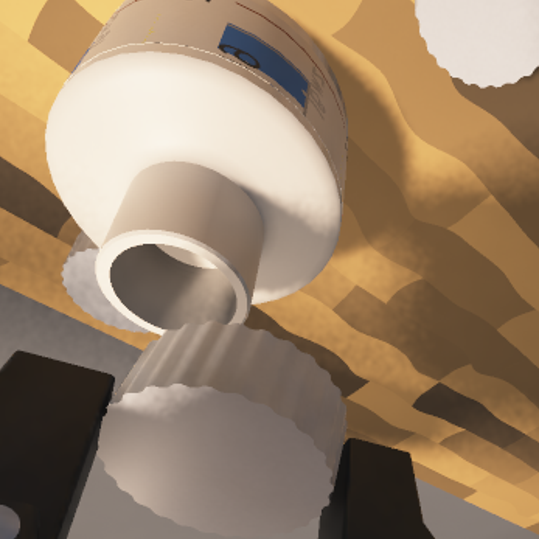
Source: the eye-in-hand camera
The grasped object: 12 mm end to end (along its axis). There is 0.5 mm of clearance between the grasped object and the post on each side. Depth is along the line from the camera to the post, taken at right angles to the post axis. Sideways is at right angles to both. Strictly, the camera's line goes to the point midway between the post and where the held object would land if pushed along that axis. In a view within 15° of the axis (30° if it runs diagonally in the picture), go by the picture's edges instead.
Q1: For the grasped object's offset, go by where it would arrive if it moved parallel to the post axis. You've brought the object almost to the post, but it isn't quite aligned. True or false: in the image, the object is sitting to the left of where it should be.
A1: False
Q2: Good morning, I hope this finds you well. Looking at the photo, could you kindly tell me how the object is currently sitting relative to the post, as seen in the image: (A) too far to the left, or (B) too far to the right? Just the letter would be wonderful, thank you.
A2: B
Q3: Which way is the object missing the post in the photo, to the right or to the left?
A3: It's missing it to the right.
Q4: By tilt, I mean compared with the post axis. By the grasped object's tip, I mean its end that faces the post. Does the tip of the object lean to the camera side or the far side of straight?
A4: It leans to the far side, by 6.9°.
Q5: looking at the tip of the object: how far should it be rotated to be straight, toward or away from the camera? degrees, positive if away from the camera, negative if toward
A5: -6.9°
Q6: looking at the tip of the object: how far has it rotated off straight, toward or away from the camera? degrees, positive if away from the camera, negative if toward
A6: +6.9°
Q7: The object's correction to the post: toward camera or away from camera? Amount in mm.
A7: Away from camera, 7.4 mm.
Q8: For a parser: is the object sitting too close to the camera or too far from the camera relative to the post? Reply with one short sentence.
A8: It is too close to the camera.
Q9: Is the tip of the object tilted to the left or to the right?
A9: The tip is tilted to the right.
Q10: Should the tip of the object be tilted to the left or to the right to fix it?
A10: The tip should be tilted to the left.
